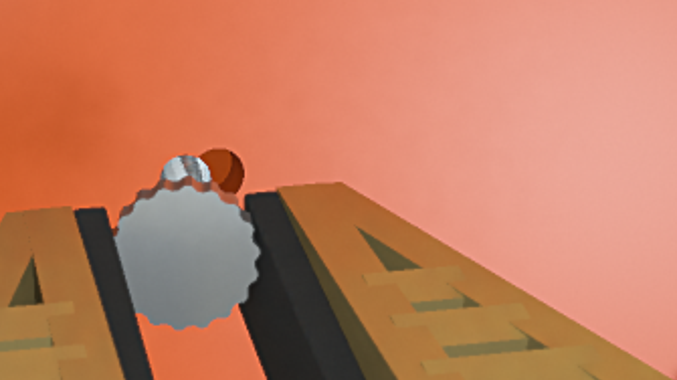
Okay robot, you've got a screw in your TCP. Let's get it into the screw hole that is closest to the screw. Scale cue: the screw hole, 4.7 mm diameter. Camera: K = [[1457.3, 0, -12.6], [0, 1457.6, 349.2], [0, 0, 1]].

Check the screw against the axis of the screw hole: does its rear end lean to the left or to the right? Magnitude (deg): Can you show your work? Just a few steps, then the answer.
Leading end at (185, 179)
20 mm back along its center line: (183, 252)
If it were straight, that would be at (253, 255)
The difference has a component of 68.0 px to the left
At about 15.17 px/mm, that's 68.0 / 15.17 = 4.5 mm
Its rear end leans asin(4.5 / 20) = 13° that way, so its leading end points to the right
So: left, 13 degrees
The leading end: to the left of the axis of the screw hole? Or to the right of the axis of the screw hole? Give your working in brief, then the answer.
Leading end at (185, 179), screw hole at (216, 175)
Gap along the axis ≈ 8.6 mm
Pushed straight in, it lands at (162, 153)
Its miss has a component of 55.5 px to the left
Scale that way ≈ 11.81 px/mm
Offset = 55.5 / 11.81 = 4.7 mm
So: left
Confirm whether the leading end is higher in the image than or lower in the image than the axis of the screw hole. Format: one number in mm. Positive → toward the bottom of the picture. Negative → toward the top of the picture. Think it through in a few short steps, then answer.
Leading end at (185, 179), screw hole at (216, 175)
Gap along the axis ≈ 8.6 mm
Pushed straight in, it lands at (162, 153)
Its miss has a component of 23.6 px toward the top of the picture
Scale that way ≈ 11.77 px/mm
Offset = 23.6 / 11.77 = 2.0 mm
So: -2.0
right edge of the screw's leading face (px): (211, 179)
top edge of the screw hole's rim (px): (218, 148)
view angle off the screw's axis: 14 degrees
